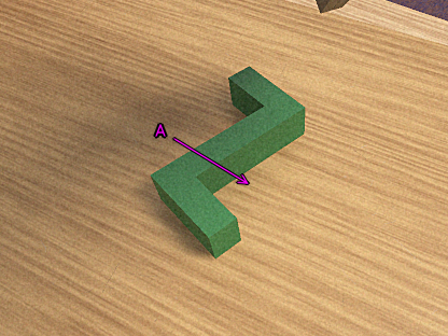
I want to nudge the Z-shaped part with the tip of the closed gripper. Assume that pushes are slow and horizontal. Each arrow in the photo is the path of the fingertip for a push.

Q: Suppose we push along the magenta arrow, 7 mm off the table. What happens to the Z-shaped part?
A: It slides, and turns counterclockwise by about 45° (seen from above).

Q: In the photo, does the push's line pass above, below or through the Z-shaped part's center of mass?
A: Below it

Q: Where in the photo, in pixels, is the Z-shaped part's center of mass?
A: (234, 152)

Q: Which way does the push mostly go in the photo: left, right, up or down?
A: right

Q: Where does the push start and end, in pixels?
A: From (174, 138) to (247, 183)
